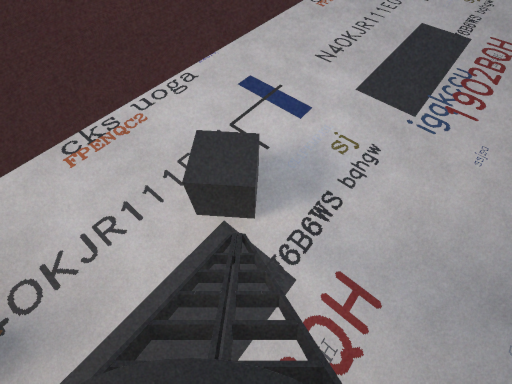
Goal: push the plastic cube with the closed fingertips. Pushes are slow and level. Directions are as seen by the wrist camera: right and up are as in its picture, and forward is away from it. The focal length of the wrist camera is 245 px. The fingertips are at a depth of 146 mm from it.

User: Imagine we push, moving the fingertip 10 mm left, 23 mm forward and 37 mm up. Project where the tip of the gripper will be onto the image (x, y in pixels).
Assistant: (225, 177)

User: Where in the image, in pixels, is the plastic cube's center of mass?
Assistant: (226, 176)

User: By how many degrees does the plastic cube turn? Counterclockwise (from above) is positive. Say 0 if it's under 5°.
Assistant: 0

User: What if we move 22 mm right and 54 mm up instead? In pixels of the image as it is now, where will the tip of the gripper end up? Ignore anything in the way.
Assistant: (274, 146)
